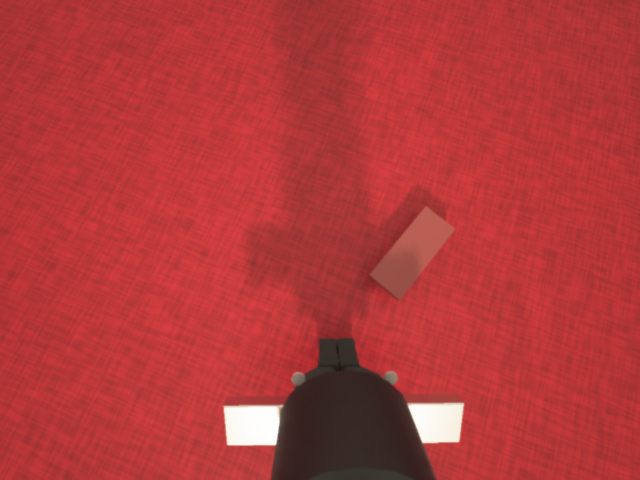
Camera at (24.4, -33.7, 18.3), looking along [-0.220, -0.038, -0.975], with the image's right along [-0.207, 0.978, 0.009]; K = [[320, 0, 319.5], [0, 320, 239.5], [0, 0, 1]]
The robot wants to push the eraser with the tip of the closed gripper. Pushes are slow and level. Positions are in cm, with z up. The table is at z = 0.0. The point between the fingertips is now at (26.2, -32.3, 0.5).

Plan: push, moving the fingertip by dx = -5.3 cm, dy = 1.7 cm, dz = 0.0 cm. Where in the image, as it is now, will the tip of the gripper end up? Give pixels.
(383, 261)

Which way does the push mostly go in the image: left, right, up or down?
up

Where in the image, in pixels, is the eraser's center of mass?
(410, 253)

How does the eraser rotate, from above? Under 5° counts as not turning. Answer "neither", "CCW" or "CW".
CW
